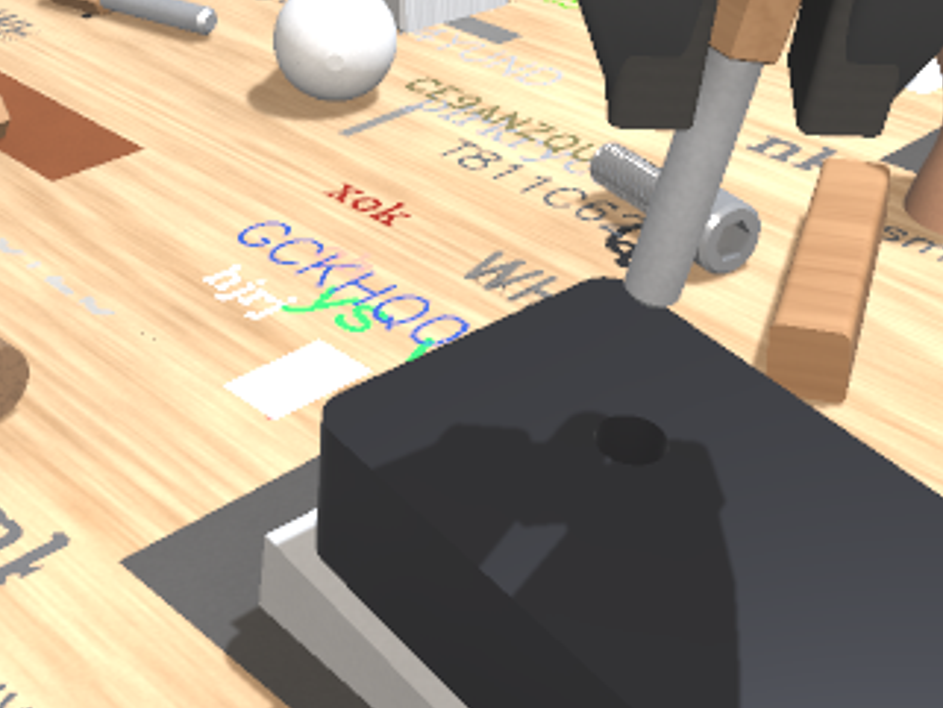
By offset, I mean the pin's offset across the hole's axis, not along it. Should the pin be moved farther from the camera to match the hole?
No

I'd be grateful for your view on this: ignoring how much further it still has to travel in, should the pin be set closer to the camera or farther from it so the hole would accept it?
closer

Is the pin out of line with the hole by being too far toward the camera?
No

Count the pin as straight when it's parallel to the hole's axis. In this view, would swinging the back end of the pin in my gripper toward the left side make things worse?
No

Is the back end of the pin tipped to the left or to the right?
right

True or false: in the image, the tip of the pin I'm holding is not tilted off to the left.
False
